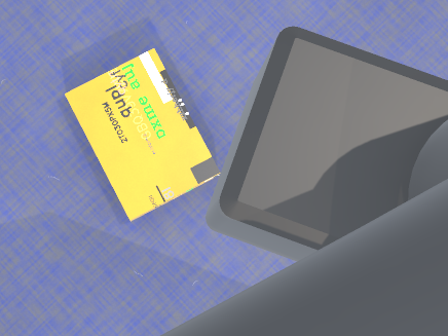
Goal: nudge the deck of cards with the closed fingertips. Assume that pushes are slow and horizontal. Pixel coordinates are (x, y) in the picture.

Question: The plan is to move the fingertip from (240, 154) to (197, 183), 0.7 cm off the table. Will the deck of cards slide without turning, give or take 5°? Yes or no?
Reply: No
